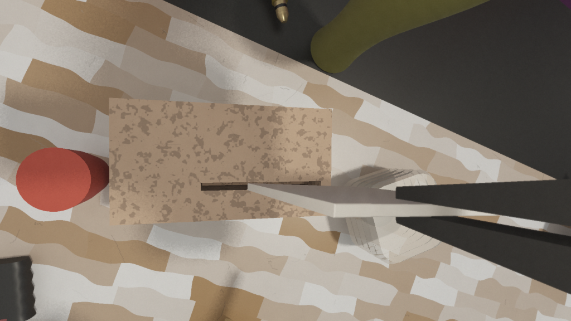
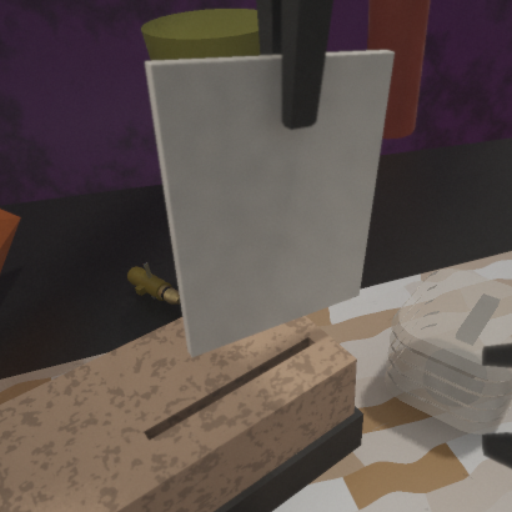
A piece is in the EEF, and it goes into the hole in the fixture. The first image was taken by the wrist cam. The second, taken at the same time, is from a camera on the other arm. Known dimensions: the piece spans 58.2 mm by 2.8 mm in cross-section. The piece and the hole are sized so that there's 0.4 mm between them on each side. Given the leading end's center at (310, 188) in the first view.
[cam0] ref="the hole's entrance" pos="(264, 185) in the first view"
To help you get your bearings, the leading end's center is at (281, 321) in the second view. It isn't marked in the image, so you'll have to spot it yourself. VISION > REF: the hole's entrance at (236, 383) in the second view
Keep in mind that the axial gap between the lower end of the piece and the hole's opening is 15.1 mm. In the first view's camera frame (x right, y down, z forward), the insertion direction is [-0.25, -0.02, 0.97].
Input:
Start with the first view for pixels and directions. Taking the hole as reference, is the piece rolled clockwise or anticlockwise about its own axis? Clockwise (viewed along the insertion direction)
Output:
Clockwise
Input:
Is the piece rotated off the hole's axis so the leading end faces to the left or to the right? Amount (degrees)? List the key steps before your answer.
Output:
Leading end at (310, 188)
50 mm back along its center line: (385, 201)
If it were straight, that would be at (367, 205)
The difference has a component of 19.3 px to the right
At about 3.03 px/mm, that's 19.3 / 3.03 = 6.4 mm
Its tail end leans asin(6.4 / 50) = 7° that way, so its leading end points to the left
=> Left, 7°
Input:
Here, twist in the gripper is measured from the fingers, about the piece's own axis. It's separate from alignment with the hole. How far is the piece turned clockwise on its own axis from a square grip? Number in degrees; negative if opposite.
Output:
+3
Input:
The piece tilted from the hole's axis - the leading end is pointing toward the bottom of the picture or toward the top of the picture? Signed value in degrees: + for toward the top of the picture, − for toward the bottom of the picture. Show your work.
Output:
Leading end at (310, 188)
50 mm back along its center line: (385, 201)
If it were straight, that would be at (367, 205)
The difference has a component of 3.0 px toward the top of the picture
At about 3.39 px/mm, that's 3.0 / 3.39 = 0.9 mm
Its tail end leans asin(0.9 / 50) = 1° that way, so its leading end points toward the bottom of the picture
=> -1
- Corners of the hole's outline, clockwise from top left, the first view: (200, 182), (321, 181), (321, 188), (200, 190)
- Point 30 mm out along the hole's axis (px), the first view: (278, 192)
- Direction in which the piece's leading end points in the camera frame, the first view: [-0.38, 0.00, 0.93]
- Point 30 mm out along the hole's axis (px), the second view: (219, 310)
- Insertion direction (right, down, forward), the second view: [0.03, 0.71, 0.70]
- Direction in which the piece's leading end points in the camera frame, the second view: [-0.06, 0.77, 0.63]
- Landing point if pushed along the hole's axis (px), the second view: (285, 355)
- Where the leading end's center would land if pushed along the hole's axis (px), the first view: (300, 185)
